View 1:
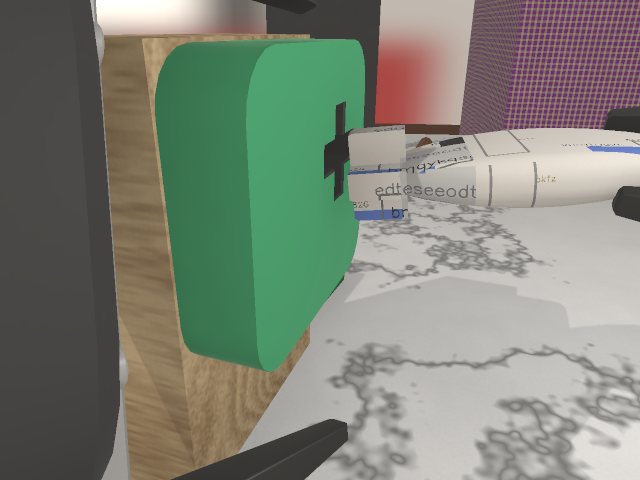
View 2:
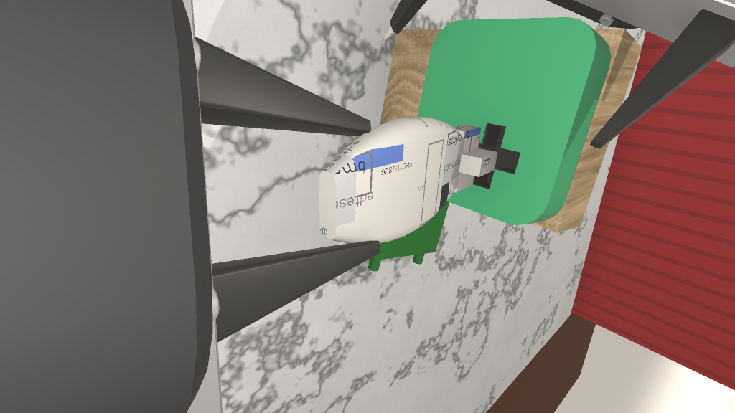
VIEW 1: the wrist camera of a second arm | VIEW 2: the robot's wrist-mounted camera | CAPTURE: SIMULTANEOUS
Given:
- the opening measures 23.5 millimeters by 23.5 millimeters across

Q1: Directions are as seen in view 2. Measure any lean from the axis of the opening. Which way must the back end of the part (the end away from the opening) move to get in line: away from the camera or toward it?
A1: Away from the camera
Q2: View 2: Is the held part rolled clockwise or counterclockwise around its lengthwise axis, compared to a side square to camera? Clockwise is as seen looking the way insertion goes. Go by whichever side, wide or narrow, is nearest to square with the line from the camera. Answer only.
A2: Clockwise
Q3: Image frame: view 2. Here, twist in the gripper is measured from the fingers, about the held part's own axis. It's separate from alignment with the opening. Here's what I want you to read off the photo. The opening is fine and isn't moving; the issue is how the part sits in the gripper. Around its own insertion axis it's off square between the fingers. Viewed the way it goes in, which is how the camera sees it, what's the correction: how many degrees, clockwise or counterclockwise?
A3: 20 degrees counterclockwise
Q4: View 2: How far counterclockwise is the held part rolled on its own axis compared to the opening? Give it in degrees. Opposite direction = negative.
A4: +1
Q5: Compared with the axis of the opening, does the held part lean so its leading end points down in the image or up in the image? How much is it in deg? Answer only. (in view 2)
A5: Up, 12°
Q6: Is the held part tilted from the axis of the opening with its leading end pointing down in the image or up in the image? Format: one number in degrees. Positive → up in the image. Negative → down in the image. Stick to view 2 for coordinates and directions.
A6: +12
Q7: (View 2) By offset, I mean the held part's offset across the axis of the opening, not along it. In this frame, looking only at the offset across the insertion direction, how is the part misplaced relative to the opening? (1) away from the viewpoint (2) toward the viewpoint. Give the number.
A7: 1
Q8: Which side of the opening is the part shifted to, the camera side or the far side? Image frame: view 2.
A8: The far side, 6 mm.
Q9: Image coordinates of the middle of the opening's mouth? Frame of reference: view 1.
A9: (339, 151)
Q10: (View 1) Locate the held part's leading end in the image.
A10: (352, 175)
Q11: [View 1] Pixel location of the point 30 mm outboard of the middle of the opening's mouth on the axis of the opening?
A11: (458, 162)
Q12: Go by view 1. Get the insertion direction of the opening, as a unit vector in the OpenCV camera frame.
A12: [-0.94, -0.14, 0.31]
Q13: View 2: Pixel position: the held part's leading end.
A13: (469, 154)
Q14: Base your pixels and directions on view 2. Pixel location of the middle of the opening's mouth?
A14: (488, 156)
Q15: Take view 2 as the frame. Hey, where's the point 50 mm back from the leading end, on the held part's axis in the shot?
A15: (392, 182)
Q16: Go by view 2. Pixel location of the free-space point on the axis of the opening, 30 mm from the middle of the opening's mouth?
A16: (443, 152)
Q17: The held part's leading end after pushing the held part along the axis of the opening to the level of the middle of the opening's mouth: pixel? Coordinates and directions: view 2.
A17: (473, 155)
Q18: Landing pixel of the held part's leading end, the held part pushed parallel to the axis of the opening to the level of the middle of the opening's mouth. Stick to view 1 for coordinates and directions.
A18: (340, 174)
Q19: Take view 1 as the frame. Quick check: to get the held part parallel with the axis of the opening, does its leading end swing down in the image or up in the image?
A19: Up
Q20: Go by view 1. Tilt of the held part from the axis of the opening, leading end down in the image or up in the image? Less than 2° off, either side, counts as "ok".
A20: Down
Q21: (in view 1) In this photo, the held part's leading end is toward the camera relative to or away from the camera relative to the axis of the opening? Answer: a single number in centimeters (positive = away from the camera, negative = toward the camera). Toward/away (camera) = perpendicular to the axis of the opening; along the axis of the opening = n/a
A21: +0.2
